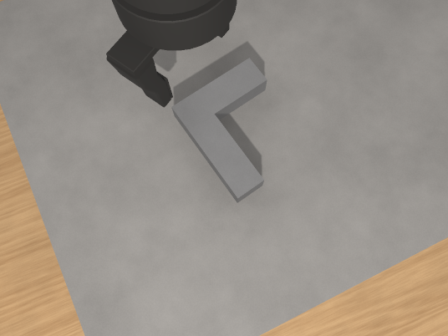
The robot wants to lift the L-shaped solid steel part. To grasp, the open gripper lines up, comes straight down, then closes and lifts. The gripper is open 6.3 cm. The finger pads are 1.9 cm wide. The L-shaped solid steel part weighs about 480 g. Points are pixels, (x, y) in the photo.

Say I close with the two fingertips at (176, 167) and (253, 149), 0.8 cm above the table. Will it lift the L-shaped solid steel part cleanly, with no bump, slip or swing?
Yes
